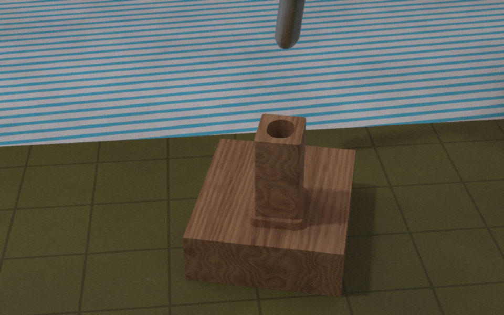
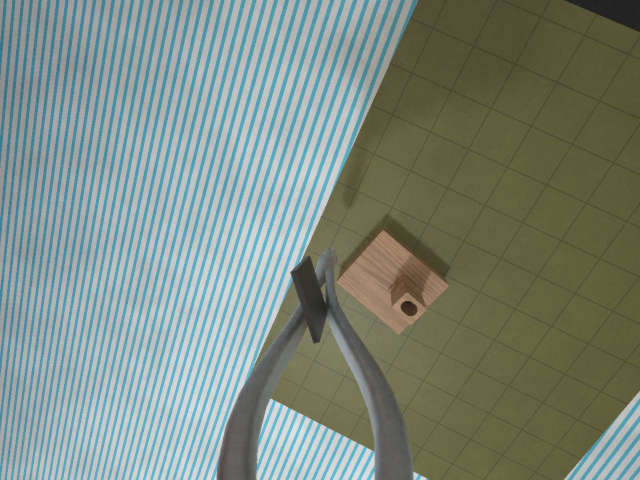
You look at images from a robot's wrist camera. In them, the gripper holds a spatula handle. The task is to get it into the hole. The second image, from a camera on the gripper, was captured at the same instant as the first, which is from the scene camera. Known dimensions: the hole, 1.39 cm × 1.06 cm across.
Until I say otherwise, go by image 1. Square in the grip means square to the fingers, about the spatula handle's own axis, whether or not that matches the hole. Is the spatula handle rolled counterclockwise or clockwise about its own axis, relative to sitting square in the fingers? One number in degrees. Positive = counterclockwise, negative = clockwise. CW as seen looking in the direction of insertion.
18

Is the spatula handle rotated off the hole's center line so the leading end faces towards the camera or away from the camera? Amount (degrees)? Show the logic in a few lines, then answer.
If it were straight, the spatula handle would be seen about 64° from end-on
It's seen about 64° from end-on
Its tail end leans 64 - 64 = 0°
So: 0°

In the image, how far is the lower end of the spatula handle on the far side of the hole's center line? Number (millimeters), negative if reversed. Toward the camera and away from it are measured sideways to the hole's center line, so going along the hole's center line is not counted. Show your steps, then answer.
Image 1: leading end at [285, 45], hole at [280, 128]
Image 2: leading end at [331, 255], hole at [409, 308]
Let g be the gap along the axis, d the offset away from image 1's camera, and s the offset to the right in image 1
s ≈ 1.6 mm
In image 1 it looks 38.8 mm out along the axis: 0.85 g + 0.52 d = 38.8
In image 2 it looks -49.2 mm out along the axis: 0.38 g - 0.66 d - 0.65 s = -49.2
Solving: g = 0.7 mm, d = 73.4 mm
So: 73.4

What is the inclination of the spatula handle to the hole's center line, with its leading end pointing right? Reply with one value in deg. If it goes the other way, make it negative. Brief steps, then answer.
Leading end at [285, 45]
10 mm back along its center line: [288, 26]
If it were straight, that would be at [286, 25]
The difference has a component of 2.5 px right
At about 2.18 px/mm, that's 2.5 / 2.18 = 1.1 mm
Its tail end leans asin(1.1 / 10) = 6° that way, so its leading end points left
So: -6

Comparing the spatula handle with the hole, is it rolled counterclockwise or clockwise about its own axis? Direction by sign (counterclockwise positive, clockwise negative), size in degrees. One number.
-32

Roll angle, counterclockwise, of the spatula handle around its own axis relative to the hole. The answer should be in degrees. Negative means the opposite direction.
-32
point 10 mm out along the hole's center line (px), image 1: [281, 106]
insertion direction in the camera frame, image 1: [0.01, 0.83, 0.55]
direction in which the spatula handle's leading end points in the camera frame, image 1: [-0.11, 0.82, 0.56]
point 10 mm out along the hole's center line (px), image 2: [410, 313]
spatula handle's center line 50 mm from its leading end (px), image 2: [325, 267]
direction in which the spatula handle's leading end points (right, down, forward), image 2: [0.10, -0.13, 0.99]
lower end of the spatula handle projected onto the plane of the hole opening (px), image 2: [331, 255]
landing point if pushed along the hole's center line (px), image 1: [285, 46]

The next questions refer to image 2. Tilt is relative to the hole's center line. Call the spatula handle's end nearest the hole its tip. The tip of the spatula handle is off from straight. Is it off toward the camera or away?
away

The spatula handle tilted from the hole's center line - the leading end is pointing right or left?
left

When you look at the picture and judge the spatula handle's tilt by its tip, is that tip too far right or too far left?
The tip is too far left.
